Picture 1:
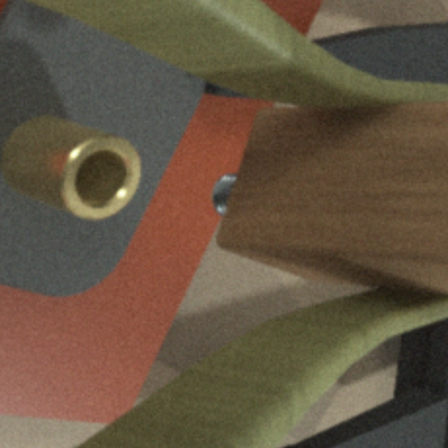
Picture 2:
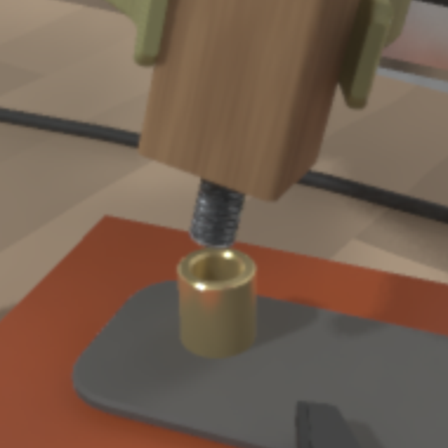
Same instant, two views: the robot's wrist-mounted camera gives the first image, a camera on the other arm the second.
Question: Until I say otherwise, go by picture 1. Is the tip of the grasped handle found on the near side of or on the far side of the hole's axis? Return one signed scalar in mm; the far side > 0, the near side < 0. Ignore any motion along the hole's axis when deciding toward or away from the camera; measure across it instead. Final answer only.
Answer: 13.1

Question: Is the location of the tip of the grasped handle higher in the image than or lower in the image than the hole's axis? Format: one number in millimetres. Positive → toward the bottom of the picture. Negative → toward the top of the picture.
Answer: -3.8

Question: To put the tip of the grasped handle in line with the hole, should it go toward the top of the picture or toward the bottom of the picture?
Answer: down

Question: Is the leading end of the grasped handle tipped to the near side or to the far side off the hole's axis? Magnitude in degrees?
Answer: far side, 8.3°

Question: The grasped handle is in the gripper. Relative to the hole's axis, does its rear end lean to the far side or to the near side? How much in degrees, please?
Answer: near side, 8.3°

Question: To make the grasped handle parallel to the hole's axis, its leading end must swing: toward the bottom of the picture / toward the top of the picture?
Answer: up

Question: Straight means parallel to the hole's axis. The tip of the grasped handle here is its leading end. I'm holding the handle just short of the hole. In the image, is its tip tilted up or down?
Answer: Down
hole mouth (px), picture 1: (104, 177)
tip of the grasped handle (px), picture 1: (229, 195)
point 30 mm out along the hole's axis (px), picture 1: (236, 223)
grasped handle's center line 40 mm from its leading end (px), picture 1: (410, 201)
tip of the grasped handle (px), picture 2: (211, 238)
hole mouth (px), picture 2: (216, 266)
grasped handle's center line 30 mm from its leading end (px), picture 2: (251, 65)
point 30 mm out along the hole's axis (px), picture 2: (213, 115)
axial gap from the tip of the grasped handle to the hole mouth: 14.1 mm
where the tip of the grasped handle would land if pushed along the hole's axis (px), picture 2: (213, 308)
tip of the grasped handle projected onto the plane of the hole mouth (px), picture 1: (172, 177)

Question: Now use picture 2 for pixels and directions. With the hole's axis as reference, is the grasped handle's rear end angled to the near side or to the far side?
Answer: far side

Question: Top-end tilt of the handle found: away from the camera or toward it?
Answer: The top end is tilted 4.3° away from the camera.
